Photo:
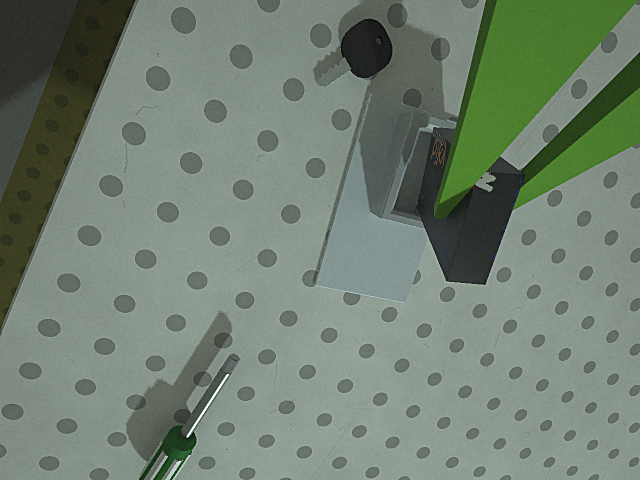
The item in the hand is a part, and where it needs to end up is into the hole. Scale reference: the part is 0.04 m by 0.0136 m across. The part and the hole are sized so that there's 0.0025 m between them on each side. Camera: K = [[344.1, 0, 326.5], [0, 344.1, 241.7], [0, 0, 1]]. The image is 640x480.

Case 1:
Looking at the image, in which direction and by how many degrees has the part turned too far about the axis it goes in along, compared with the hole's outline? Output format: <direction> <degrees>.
counterclockwise 13
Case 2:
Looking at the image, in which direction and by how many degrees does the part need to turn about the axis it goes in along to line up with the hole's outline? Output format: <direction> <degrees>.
clockwise 13
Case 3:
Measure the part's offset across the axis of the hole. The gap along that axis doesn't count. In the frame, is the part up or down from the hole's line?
It's up from the line in the frame.
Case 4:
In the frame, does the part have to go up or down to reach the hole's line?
It has to go down in the frame.
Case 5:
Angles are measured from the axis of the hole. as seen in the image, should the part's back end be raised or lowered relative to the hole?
it should be raised.
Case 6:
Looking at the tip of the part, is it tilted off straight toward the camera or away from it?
Away
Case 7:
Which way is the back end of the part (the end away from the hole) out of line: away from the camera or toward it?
Toward it
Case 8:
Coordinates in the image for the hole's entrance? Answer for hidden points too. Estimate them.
(423, 173)
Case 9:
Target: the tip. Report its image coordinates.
(438, 170)
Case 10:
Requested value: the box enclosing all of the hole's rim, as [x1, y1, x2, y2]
[394, 125, 453, 218]
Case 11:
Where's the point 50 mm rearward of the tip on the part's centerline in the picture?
(469, 215)
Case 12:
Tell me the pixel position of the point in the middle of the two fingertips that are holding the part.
(461, 215)
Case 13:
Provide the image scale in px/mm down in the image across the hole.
2.0
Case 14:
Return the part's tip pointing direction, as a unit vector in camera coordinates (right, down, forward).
[0.06, -0.49, 0.87]
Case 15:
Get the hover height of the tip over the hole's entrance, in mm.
16 mm
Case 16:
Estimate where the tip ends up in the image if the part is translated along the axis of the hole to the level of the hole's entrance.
(424, 168)
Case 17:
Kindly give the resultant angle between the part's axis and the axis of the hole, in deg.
19°
